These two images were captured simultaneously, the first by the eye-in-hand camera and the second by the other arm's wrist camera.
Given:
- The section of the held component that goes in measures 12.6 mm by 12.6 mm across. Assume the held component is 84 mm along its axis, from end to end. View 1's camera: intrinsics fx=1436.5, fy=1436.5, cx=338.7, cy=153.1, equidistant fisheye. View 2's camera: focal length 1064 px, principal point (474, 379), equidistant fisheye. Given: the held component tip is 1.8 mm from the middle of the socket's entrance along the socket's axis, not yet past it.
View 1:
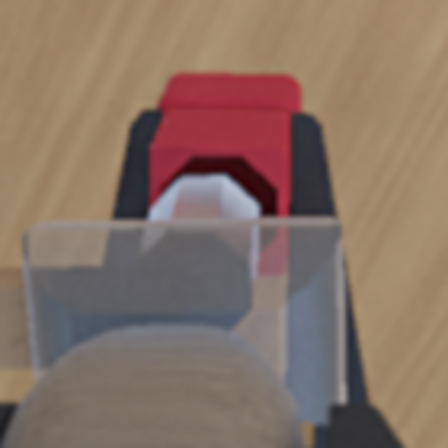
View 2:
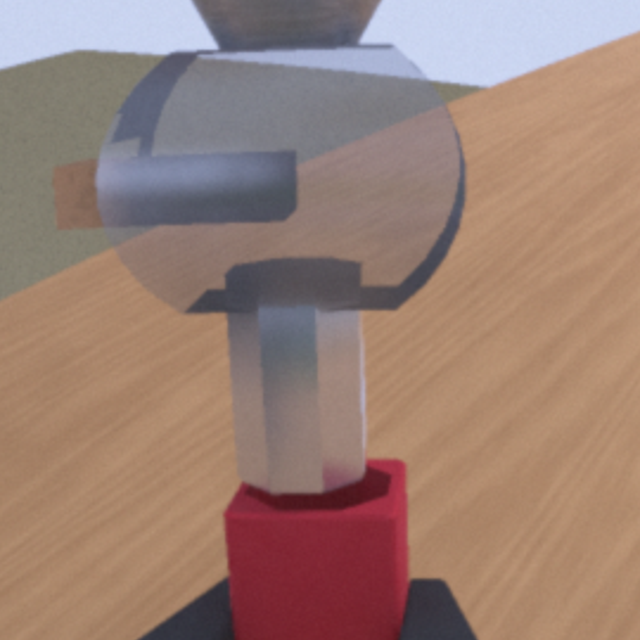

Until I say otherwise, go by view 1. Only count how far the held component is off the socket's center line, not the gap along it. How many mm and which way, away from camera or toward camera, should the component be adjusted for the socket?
1.3 mm toward the camera.
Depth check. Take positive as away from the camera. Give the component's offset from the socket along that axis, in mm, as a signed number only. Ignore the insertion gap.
+1.3
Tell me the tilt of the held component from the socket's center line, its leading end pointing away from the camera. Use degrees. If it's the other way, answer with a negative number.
-1
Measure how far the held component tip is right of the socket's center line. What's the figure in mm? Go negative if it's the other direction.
-1.2
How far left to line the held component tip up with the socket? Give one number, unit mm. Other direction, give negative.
-1.2
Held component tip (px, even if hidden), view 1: (206, 224)
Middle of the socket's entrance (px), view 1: (218, 212)
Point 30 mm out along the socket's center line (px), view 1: (201, 300)
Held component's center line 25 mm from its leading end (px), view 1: (189, 303)
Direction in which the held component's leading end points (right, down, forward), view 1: [-0.02, -0.29, 0.96]
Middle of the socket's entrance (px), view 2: (319, 484)
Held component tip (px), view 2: (303, 471)
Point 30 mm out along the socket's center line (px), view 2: (308, 188)
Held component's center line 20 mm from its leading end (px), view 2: (294, 275)
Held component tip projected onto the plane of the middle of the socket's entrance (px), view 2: (304, 487)
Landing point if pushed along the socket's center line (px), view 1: (207, 220)
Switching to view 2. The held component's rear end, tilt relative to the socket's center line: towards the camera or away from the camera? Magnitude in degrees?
1 deg towards
